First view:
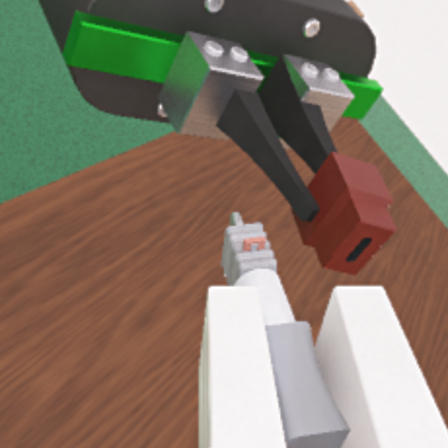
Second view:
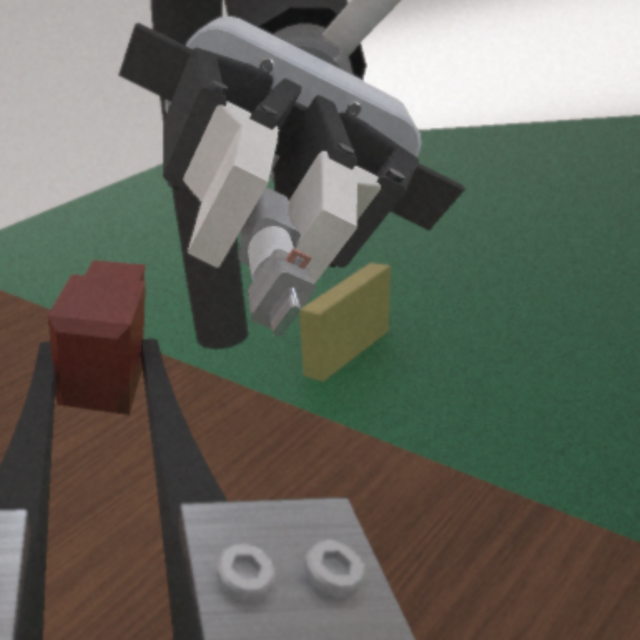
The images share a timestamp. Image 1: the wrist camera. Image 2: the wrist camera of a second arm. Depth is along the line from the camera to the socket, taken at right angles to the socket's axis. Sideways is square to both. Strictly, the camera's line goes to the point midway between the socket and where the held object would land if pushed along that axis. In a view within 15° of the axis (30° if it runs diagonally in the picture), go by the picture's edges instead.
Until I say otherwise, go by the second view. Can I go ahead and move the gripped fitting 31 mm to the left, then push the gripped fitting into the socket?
No. Swing the gripped fitting's tail end 5 degrees to the right, pivoting on its leading end. Roll it 22 degrees clockwise, as seen from its tail end. Then make that move, and guide it straight in.

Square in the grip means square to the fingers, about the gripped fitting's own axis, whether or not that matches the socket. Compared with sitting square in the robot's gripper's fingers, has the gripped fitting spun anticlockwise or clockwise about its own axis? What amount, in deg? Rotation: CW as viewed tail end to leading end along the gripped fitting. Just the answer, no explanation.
1 degree anticlockwise
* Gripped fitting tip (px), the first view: (233, 224)
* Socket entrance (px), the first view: (358, 250)
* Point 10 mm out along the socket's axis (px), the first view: (372, 282)
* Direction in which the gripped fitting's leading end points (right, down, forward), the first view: [-0.15, -0.79, 0.60]
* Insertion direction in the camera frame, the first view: [-0.07, -0.77, 0.63]
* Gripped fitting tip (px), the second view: (286, 321)
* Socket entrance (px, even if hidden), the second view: (119, 297)
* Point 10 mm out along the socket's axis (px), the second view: (129, 273)
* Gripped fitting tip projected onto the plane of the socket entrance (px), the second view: (286, 322)
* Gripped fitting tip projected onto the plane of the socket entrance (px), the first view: (233, 223)

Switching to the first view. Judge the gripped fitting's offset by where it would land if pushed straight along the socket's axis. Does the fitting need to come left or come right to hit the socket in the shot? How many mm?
Right, 23 mm

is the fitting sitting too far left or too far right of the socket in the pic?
too far left
